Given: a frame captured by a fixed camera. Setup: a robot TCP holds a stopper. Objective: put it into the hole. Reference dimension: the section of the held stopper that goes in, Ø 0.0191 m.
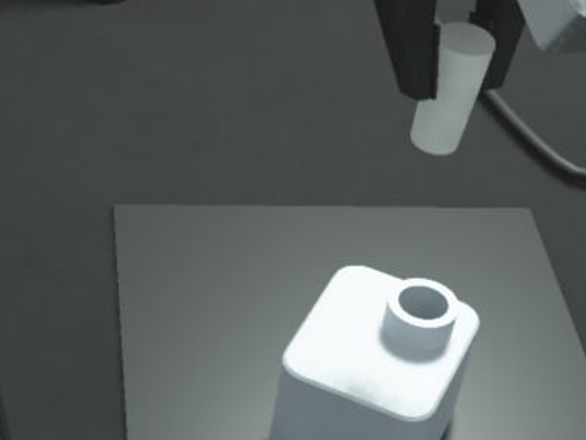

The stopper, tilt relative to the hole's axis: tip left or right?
Left
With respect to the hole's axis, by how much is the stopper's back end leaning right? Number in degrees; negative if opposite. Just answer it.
3.7
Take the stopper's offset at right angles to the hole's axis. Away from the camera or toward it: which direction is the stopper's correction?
Toward the camera.
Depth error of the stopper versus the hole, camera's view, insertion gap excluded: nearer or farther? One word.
farther
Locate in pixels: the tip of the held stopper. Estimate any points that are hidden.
[434, 139]
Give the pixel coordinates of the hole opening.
[423, 302]
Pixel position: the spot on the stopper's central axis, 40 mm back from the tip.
[463, 47]
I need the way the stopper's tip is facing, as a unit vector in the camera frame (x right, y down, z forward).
[-0.11, 0.71, 0.70]
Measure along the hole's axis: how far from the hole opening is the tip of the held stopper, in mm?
66.0 mm
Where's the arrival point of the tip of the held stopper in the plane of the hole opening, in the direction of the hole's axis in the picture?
[402, 274]
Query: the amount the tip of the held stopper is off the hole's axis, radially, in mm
17.0 mm
